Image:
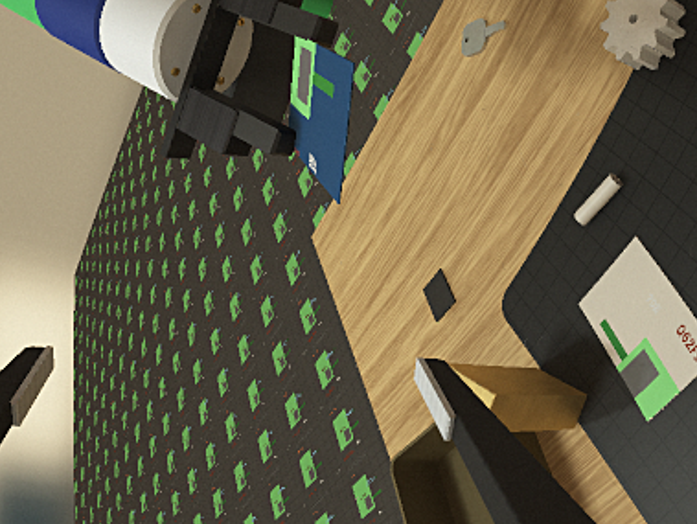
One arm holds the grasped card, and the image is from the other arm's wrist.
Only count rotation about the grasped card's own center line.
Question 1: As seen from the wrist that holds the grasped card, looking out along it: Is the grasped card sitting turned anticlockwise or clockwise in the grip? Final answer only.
clockwise
